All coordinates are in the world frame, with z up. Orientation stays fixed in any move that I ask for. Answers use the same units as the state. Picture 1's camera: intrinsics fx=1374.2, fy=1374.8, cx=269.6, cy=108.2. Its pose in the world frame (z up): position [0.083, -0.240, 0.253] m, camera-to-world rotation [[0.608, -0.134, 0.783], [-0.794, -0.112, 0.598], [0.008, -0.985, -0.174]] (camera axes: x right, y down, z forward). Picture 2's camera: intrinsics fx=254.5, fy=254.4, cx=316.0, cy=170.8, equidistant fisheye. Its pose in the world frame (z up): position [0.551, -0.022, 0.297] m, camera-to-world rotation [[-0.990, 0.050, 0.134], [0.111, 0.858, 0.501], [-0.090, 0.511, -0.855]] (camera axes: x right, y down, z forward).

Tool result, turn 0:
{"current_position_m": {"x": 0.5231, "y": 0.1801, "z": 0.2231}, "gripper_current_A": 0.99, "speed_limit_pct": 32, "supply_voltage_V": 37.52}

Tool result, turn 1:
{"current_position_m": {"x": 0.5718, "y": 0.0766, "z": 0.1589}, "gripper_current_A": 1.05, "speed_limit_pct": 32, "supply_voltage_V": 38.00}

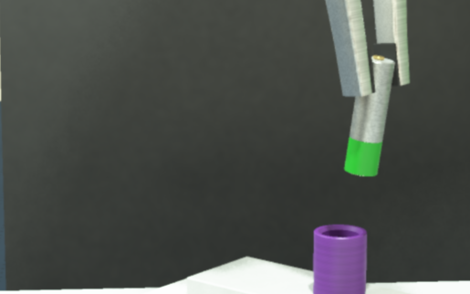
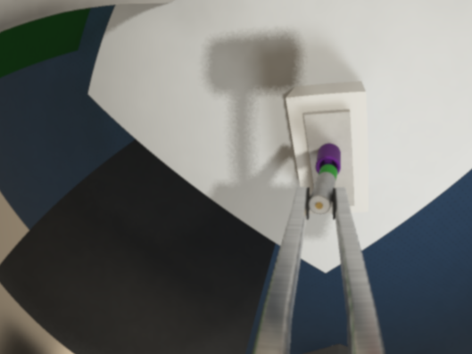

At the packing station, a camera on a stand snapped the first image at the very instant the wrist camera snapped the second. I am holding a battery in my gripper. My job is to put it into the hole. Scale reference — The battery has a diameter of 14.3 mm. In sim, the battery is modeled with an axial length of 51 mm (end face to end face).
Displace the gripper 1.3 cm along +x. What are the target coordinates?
{"x": 0.5848, "y": 0.0766, "z": 0.1589}
